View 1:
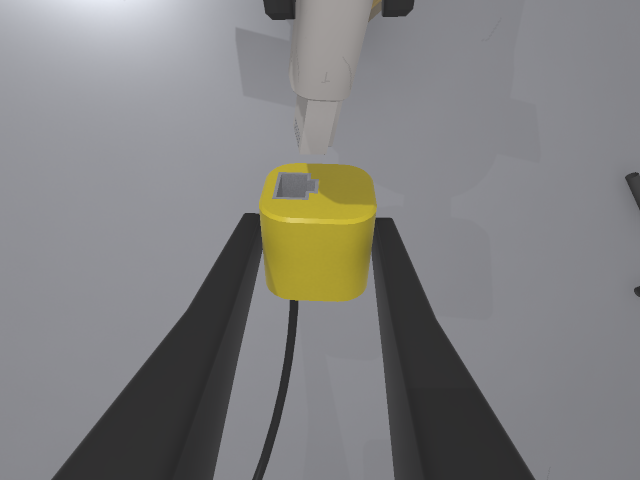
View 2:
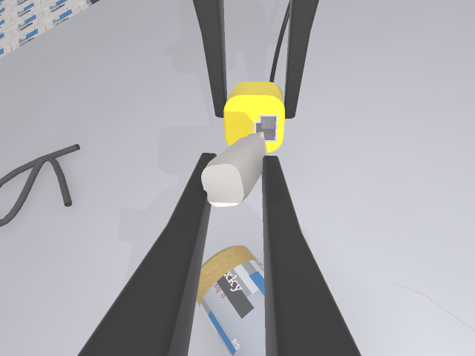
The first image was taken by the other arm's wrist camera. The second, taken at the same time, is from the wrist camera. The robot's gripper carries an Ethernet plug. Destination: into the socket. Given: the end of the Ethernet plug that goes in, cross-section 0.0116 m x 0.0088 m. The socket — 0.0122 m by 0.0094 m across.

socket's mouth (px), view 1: x=292, y=185
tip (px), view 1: x=309, y=140
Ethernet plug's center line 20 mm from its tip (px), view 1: x=322, y=62
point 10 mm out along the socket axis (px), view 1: x=291, y=149
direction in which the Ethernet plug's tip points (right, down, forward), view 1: [-0.16, 0.62, 0.77]
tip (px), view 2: x=258, y=145
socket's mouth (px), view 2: x=268, y=128
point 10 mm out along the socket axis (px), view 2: x=267, y=136
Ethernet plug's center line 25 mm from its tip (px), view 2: x=246, y=158
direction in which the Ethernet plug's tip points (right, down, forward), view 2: [0.25, -0.31, 0.92]
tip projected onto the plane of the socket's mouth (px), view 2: x=259, y=135
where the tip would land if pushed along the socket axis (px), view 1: x=308, y=178
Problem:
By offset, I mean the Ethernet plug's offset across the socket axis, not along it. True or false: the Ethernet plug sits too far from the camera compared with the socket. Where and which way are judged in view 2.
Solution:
True
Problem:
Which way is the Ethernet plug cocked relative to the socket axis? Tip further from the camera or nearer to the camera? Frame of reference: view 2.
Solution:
further
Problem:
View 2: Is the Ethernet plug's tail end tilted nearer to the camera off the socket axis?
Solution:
yes
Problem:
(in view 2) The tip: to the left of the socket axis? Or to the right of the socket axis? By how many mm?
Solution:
left, 4 mm
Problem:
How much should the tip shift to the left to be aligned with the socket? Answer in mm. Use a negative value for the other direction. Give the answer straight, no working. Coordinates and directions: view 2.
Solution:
-4
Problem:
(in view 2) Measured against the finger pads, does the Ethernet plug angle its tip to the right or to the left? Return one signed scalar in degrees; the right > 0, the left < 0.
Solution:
12
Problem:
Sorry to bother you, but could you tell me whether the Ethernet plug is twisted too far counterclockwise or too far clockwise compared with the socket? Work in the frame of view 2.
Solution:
Counterclockwise
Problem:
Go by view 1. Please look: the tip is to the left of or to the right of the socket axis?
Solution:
right
